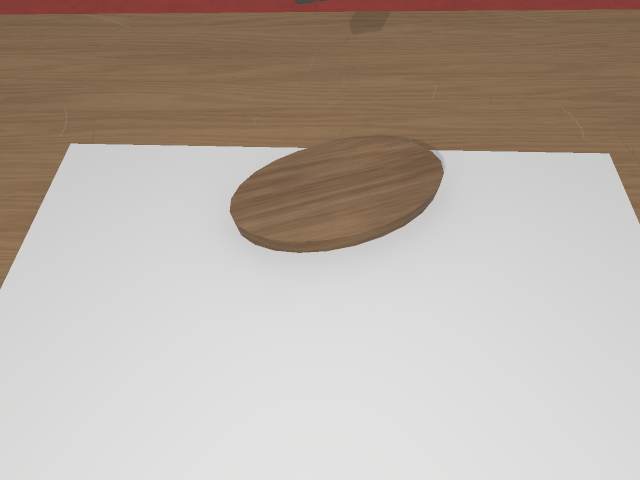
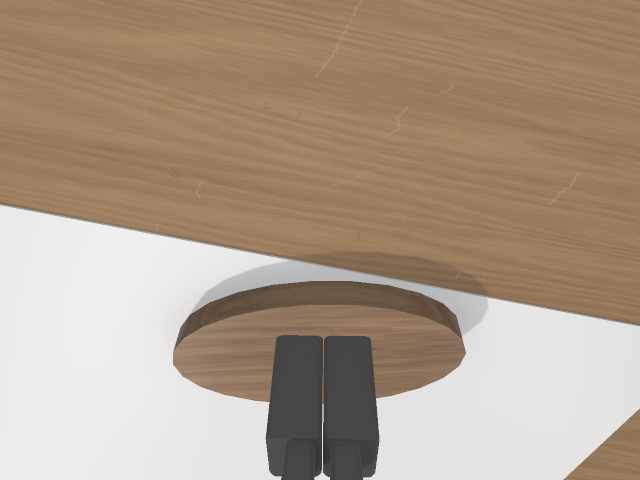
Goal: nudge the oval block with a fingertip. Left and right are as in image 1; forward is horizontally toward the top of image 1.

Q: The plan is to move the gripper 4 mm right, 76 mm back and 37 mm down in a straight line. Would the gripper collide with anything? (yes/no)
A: no
